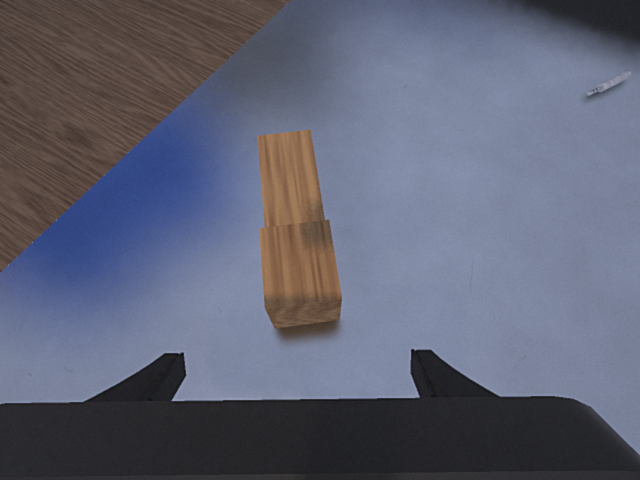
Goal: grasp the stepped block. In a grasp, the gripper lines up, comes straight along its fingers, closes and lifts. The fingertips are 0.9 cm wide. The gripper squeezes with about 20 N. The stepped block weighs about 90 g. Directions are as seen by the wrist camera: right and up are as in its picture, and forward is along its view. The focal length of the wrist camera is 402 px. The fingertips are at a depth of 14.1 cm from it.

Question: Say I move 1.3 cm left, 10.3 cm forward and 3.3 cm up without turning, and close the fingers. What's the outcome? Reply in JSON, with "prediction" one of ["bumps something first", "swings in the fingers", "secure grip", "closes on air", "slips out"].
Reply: {"prediction": "secure grip"}
